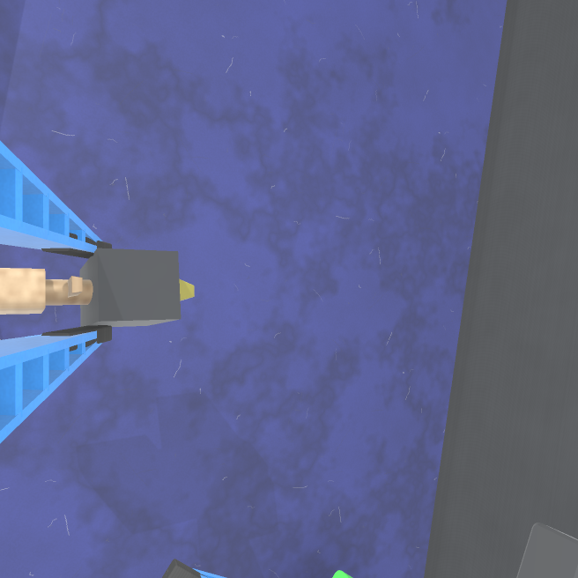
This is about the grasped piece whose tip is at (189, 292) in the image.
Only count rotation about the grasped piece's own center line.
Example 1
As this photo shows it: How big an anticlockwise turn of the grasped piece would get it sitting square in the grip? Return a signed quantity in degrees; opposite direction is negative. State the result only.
-7
